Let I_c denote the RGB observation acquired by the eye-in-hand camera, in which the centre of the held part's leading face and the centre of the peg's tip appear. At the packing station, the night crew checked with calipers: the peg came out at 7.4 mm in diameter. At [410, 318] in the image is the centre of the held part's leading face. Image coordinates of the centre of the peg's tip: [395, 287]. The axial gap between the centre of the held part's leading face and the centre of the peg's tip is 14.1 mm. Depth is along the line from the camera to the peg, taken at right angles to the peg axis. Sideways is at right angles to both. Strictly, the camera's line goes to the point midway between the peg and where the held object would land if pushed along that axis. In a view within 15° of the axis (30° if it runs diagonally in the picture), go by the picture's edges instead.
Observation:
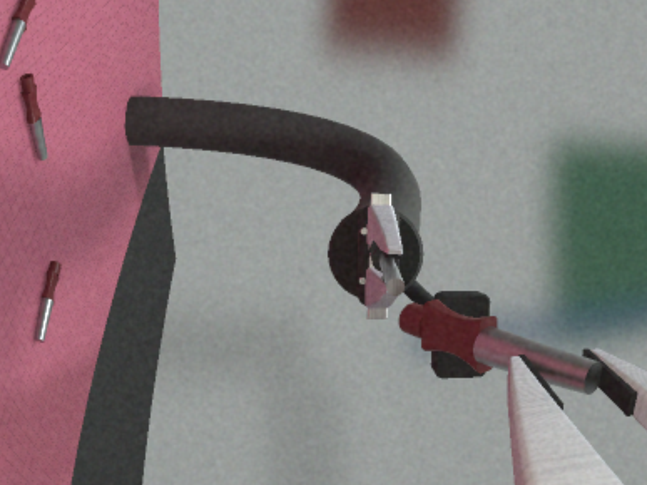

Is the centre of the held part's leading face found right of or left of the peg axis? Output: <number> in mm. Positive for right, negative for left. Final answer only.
1.2
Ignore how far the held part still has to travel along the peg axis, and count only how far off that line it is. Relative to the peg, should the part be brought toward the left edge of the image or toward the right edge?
It should be brought toward the left edge.
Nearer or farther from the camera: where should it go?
nearer
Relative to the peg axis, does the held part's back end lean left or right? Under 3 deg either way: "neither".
Right
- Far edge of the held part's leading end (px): [414, 331]
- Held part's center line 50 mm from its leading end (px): [511, 353]
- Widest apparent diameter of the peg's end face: 19 px
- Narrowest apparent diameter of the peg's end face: 18 px
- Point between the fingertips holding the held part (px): [552, 361]
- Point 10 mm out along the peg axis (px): [397, 293]
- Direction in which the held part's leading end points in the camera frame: [-0.53, 0.04, 0.85]
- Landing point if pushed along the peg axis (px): [406, 308]
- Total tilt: 32 deg
